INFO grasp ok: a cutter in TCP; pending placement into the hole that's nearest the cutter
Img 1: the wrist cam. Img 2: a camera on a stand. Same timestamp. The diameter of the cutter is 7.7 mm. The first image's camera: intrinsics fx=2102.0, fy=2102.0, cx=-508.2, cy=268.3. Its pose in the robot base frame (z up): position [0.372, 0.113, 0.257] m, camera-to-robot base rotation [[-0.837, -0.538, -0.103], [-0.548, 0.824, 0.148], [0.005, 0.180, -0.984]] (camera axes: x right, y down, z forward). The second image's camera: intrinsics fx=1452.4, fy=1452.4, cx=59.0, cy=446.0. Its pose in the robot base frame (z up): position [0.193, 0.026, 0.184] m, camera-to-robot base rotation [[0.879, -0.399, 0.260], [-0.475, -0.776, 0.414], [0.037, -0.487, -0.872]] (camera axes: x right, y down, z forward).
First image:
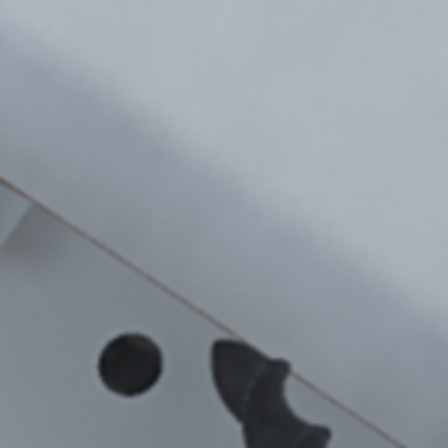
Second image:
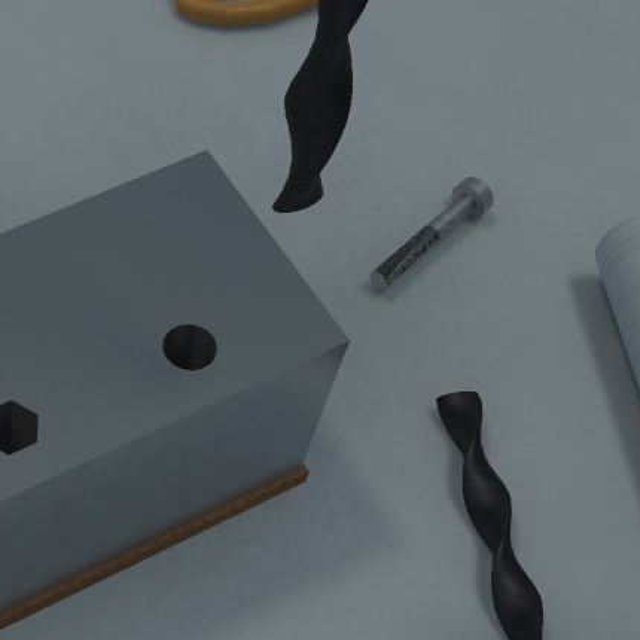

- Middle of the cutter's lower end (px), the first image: (244, 361)
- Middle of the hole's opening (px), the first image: (130, 364)
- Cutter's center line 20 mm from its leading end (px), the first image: (280, 427)
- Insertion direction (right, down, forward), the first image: [-0.01, -0.18, 0.98]
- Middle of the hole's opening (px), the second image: (189, 347)
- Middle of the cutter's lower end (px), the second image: (298, 200)
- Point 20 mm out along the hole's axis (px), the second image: (206, 267)
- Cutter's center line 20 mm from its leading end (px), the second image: (325, 62)
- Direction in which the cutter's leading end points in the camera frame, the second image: [-0.03, 0.65, 0.76]
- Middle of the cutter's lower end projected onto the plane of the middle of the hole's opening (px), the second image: (249, 370)
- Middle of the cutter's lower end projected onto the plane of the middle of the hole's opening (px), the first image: (129, 289)
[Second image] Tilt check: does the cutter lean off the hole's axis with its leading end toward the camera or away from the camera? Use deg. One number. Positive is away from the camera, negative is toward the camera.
-11
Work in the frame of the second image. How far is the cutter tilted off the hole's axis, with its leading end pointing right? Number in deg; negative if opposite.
3
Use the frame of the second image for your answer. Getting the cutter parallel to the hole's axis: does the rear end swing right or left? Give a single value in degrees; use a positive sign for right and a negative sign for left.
3
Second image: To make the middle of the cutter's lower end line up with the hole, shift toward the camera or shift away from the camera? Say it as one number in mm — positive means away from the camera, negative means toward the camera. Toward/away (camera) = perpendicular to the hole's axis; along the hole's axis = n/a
1.6
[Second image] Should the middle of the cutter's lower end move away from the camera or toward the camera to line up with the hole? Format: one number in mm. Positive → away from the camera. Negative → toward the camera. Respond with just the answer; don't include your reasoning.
1.6
